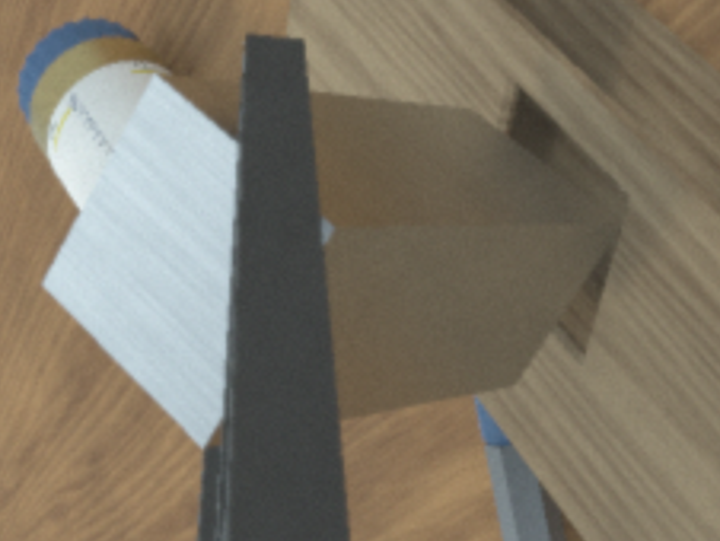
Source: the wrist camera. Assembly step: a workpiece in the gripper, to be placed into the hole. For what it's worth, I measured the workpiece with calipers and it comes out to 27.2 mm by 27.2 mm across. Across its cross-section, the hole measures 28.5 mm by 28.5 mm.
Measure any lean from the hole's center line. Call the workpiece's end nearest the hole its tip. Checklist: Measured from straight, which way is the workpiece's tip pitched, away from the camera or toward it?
The tip is pitched 33° away from the camera.
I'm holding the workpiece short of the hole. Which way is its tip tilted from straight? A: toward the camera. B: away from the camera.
B
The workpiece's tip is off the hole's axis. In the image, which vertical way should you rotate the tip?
Up
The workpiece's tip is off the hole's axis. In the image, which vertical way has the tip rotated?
Down
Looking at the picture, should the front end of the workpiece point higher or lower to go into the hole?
higher
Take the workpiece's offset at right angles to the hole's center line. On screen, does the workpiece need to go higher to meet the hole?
Yes
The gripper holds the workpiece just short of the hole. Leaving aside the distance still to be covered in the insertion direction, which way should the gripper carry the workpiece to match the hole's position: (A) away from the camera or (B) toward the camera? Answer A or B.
A
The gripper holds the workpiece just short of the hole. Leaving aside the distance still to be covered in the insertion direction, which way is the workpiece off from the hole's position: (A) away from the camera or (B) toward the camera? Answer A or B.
B
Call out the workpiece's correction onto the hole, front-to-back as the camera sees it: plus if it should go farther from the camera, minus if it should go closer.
+4 mm
